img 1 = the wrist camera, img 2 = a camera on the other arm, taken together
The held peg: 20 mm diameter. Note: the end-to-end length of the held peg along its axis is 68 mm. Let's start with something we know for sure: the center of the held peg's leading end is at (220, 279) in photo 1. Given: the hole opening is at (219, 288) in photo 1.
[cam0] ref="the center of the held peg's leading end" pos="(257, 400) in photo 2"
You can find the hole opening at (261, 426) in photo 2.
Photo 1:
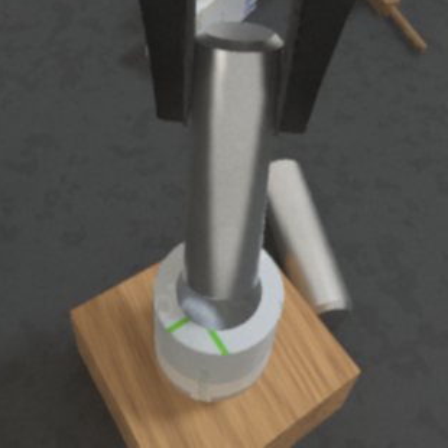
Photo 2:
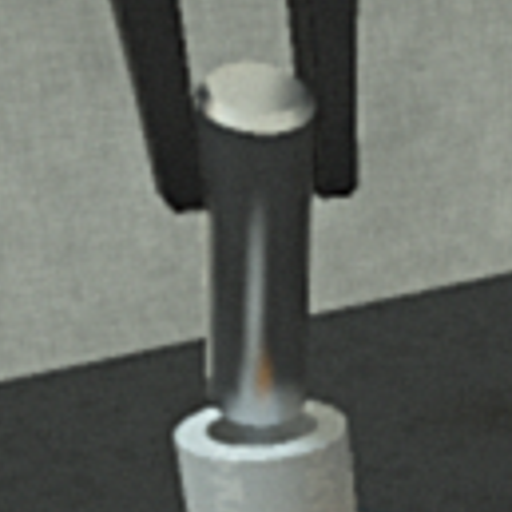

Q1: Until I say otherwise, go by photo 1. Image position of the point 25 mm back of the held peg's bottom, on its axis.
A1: (226, 198)
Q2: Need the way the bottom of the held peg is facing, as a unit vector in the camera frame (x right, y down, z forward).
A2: [-0.08, 0.93, 0.37]
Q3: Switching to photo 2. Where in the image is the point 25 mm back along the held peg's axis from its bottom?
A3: (257, 300)
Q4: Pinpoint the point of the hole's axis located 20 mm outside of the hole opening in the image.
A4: (249, 331)
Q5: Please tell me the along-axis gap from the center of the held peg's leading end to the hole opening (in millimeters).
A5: 5.6
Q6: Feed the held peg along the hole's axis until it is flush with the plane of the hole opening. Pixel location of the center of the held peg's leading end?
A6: (261, 426)
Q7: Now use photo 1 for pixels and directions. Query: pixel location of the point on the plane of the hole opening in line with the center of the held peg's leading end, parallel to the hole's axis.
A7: (219, 290)
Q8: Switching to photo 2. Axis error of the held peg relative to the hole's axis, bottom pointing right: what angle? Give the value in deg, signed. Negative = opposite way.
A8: -5.5
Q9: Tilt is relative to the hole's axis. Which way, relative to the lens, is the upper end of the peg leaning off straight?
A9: Toward the lens
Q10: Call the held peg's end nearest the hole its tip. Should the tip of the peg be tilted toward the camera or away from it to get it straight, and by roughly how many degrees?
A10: Toward the camera, 22.6°
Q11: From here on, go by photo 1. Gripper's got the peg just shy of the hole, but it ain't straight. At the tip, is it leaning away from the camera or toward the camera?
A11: Toward
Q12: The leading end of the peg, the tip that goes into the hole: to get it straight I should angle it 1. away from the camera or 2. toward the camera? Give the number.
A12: 1
